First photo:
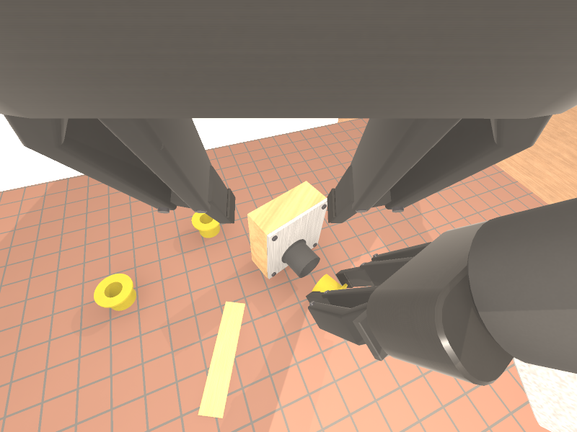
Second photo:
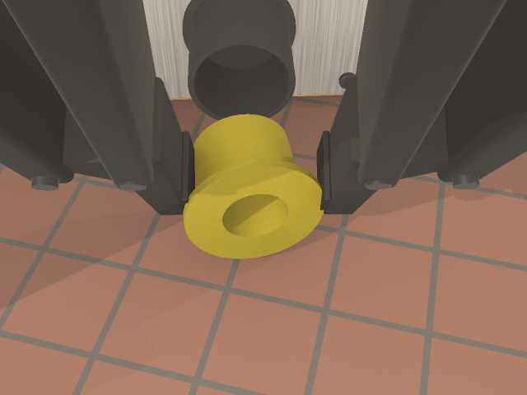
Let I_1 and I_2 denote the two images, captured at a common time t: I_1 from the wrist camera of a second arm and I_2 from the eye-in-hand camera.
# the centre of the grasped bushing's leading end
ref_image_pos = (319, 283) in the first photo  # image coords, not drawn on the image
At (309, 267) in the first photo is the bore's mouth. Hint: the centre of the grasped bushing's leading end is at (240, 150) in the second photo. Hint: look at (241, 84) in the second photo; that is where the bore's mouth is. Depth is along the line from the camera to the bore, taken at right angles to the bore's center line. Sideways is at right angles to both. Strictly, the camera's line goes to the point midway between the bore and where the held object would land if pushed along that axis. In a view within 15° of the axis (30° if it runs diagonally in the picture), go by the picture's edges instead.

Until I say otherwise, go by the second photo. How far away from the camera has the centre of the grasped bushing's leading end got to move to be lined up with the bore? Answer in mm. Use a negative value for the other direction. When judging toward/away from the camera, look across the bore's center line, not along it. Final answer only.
-7.5
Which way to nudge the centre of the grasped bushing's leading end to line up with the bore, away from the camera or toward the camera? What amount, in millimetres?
Toward, 7.5 mm
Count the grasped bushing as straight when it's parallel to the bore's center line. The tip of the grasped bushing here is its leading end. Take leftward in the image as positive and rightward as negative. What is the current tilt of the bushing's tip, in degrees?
7°
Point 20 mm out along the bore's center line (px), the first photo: (324, 282)
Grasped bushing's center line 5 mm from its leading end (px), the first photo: (323, 287)
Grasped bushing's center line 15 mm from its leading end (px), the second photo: (251, 196)
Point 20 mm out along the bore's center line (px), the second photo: (244, 140)
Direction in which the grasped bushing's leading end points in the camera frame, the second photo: [-0.18, -0.75, 0.64]
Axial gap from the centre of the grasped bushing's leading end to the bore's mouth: 15.9 mm
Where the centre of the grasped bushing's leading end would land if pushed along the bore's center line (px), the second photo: (238, 107)
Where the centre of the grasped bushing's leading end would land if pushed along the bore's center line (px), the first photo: (308, 271)
